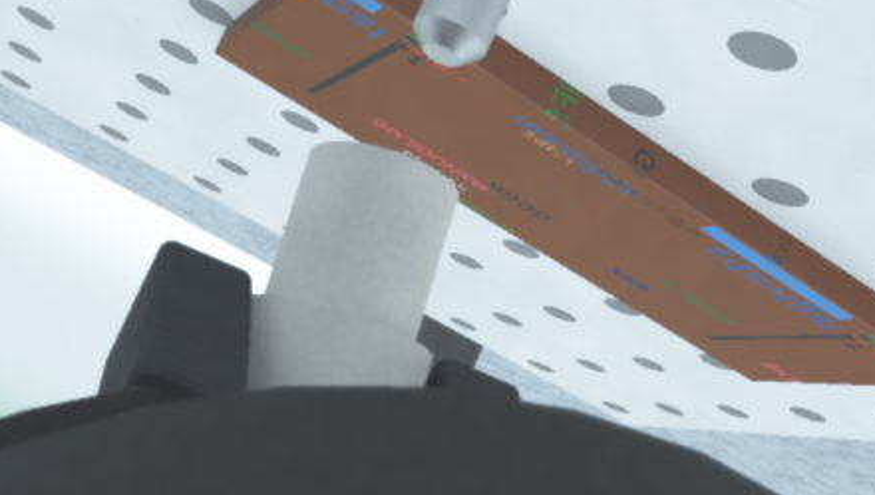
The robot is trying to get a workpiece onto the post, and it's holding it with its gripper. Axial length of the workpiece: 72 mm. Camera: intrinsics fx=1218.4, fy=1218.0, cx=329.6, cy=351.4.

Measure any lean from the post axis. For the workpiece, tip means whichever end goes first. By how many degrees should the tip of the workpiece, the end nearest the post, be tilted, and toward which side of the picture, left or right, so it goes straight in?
7° to the right
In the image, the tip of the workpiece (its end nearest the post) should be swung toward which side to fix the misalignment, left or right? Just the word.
right
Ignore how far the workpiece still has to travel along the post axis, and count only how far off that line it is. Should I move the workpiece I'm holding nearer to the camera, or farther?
I should move it nearer.
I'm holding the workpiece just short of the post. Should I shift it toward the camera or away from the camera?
I should shift it toward the camera.
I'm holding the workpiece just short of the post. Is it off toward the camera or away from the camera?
It's off away from the camera.
